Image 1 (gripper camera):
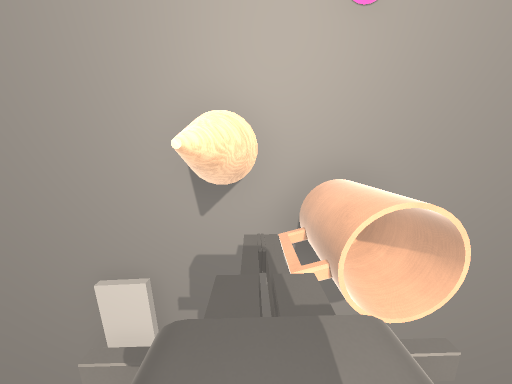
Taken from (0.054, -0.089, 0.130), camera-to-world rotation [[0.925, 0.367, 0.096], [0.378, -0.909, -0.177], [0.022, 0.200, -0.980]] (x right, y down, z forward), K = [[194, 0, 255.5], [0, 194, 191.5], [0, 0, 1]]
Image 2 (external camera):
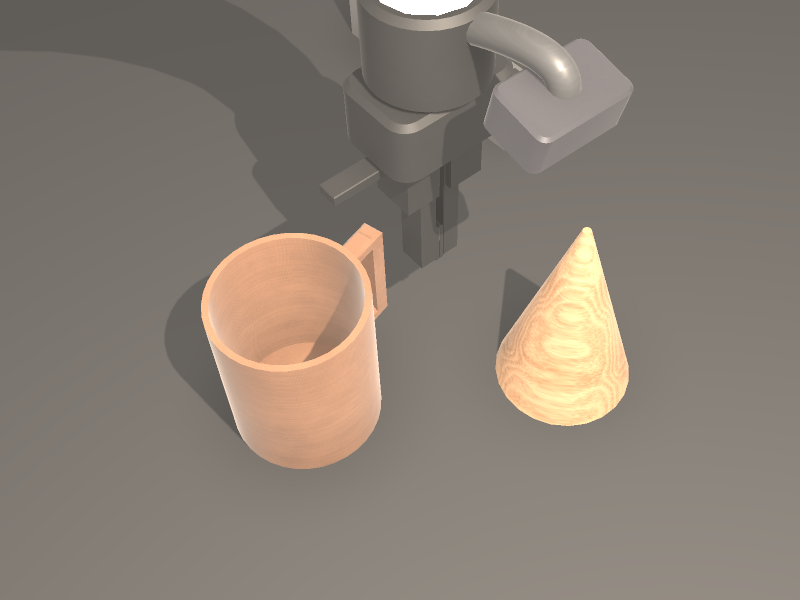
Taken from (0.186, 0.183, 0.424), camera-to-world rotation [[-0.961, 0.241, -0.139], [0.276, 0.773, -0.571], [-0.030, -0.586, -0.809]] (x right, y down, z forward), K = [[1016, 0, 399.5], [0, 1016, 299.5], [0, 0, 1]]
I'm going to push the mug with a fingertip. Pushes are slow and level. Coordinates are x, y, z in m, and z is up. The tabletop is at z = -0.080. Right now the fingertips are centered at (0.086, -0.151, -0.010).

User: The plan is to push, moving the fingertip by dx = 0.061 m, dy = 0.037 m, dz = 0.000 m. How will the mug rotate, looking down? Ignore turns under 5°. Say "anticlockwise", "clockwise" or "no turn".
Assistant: clockwise

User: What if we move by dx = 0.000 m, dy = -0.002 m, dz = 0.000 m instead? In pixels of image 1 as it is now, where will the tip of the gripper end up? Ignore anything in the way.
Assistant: (259, 244)

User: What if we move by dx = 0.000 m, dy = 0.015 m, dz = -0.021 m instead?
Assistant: (266, 217)

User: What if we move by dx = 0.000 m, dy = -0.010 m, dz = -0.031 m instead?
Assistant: (254, 237)

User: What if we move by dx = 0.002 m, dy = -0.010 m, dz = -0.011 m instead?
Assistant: (257, 248)
